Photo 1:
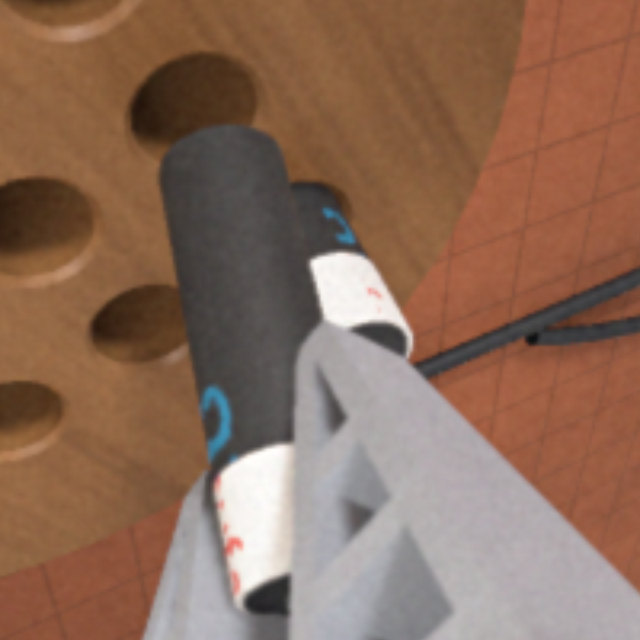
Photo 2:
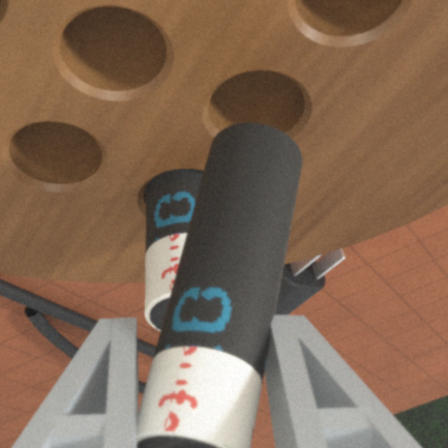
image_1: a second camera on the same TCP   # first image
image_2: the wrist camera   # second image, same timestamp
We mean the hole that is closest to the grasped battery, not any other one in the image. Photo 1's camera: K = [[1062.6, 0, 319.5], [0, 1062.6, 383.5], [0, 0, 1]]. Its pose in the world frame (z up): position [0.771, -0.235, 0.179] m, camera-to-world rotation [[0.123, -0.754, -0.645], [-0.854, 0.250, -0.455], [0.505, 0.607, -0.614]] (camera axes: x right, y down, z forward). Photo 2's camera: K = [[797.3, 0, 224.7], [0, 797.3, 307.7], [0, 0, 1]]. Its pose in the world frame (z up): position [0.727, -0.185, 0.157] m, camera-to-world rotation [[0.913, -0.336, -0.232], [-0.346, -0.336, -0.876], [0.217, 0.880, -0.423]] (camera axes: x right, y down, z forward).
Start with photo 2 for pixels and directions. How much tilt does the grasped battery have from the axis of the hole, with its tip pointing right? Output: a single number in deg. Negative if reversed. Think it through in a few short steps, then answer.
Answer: Tip at x=256, y=155
30 mm back along its center line: x=219, y=320
If it were straight, that would be at x=271, y=325
The difference has a component of 51.4 px left
At about 7.52 px/mm, that's 51.4 / 7.52 = 6.8 mm
Its back end leans asin(6.8 / 30) = 13° that way, so its tip points right
So: 13
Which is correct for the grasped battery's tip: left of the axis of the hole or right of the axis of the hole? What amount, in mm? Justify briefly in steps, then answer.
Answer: Tip at x=256, y=155, hole at x=257, y=112
Gap along the axis ≈ 8.3 mm
Pushed straight in, it lands at x=253, y=115
Its miss has a component of 4.3 px left
Scale that way ≈ 6.36 px/mm
Offset = 4.3 / 6.36 = 0.7 mm
So: 0.7 mm left
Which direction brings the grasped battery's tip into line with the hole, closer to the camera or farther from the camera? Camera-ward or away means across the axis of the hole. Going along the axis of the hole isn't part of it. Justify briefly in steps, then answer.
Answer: Photo 2: tip at x=256, y=155, hole at x=257, y=112
Photo 1: tip at x=220, y=167, hole at x=197, y=118
Let g be the gap along the axis, d the offset away from photo 2's camera, and s the offset to the right in photo 2
s ≈ -0.7 mm
In photo 2 it looks 6.3 mm out along the axis: 0.71 g + 0.71 d = 6.3
In photo 1 it looks 0.0 mm across the axis (right is positive): 0.73 d + 0.68 s = 0.0
Solving: g = 8.2 mm, d = 0.7 mm
So: Closer
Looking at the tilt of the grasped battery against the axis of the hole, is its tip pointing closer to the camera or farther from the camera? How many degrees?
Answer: 2° farther
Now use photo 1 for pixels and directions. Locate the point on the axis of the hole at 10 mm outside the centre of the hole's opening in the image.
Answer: x=222, y=170
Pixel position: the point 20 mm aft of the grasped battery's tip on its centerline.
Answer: x=253, y=315
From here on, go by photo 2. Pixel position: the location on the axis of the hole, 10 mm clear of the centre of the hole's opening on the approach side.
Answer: x=261, y=160
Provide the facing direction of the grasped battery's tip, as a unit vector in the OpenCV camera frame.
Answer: [0.19, -0.83, 0.53]
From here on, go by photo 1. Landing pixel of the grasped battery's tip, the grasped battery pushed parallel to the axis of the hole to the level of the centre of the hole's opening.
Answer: x=200, y=123
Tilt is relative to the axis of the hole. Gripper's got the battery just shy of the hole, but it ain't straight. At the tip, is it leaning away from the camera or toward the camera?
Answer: Toward
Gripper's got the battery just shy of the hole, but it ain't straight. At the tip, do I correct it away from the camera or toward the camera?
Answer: Away
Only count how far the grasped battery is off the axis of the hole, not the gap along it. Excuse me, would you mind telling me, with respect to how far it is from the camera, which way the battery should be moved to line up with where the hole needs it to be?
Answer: Nearer the camera
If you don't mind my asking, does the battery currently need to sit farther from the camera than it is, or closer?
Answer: closer
